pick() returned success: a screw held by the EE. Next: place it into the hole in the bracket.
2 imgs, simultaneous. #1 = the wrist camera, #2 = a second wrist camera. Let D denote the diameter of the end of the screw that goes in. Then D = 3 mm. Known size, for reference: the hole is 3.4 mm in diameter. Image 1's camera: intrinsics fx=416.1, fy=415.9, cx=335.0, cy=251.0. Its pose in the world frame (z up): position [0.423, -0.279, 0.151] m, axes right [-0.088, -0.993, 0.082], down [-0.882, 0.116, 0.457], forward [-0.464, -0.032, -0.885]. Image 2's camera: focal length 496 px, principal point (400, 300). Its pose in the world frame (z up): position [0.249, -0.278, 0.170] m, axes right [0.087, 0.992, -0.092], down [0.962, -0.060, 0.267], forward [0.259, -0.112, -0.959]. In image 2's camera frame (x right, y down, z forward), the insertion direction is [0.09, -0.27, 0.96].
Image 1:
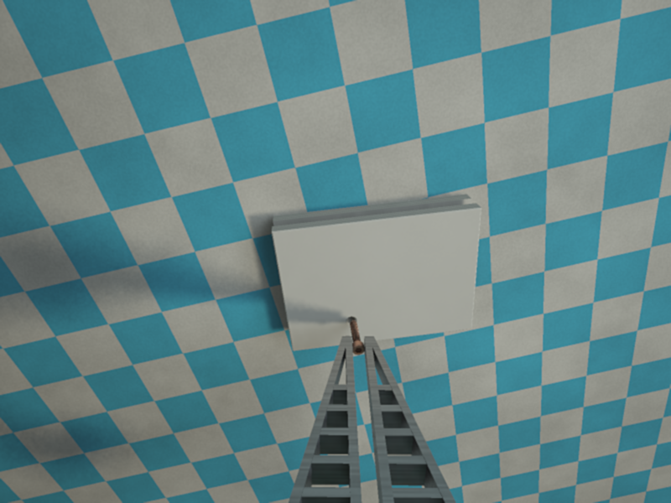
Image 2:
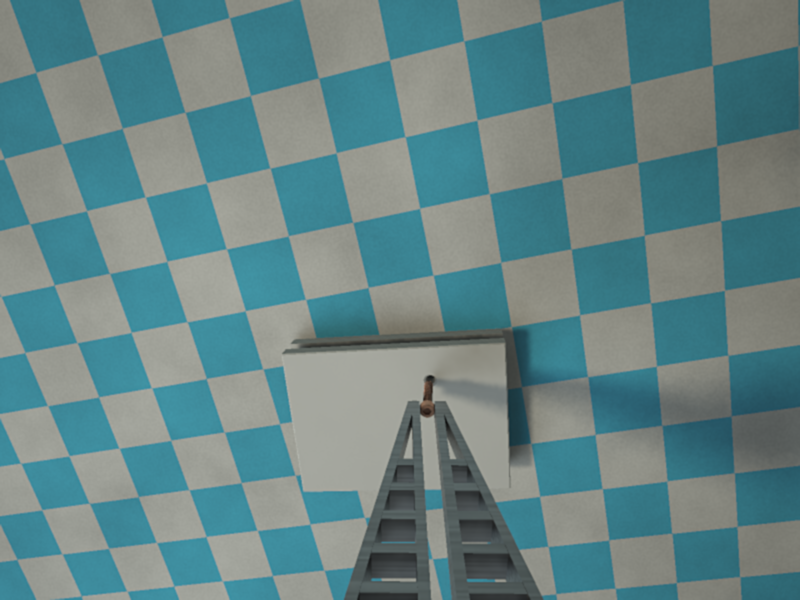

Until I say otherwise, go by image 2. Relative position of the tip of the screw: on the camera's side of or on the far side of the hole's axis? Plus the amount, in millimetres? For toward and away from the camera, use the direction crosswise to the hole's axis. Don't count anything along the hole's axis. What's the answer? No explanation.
Far side, 0.6 mm
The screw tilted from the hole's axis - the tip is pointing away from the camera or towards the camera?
Towards
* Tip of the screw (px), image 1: (353, 323)
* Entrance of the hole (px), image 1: (351, 320)
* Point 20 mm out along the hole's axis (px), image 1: (357, 354)
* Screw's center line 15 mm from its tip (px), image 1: (357, 346)
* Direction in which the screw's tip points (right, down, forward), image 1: [-0.07, -0.42, 0.91]
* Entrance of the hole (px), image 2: (430, 380)
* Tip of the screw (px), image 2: (428, 384)
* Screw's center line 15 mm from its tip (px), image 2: (427, 408)
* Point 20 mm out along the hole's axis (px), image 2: (428, 408)
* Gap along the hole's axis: 2.5 mm
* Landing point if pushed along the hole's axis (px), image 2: (428, 381)
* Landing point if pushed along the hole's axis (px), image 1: (352, 319)
